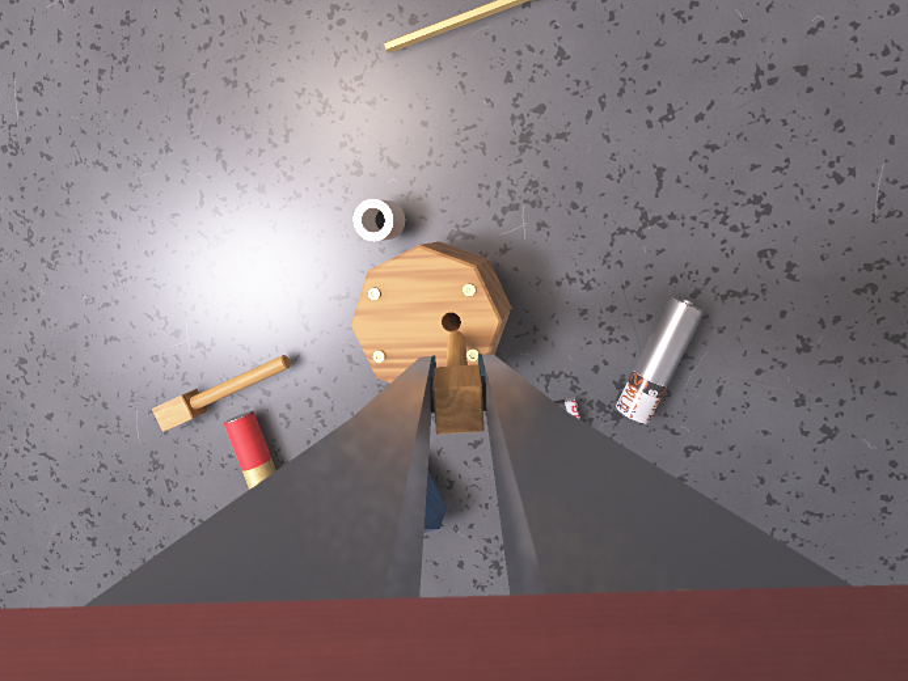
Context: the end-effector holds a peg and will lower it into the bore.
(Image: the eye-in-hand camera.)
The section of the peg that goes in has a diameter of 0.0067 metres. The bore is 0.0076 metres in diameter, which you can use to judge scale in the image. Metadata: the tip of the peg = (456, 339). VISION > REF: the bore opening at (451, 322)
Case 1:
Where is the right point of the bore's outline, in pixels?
(461, 322)
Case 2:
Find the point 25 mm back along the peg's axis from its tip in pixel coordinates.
(456, 357)
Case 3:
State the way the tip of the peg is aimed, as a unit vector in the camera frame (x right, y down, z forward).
[0.01, -0.18, 0.98]
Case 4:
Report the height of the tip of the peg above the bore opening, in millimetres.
2.2
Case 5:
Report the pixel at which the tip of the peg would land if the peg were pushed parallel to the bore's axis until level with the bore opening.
(457, 338)
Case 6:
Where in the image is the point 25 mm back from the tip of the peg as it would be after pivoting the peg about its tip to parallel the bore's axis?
(441, 354)
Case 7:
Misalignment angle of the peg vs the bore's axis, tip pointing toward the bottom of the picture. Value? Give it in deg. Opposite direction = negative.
-2
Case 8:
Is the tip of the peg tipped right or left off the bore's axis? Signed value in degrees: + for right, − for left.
-12
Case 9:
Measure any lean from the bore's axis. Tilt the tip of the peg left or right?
Right
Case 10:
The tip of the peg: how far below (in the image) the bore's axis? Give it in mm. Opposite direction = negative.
6.0
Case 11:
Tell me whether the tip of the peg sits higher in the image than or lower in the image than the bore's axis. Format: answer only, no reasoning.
Lower
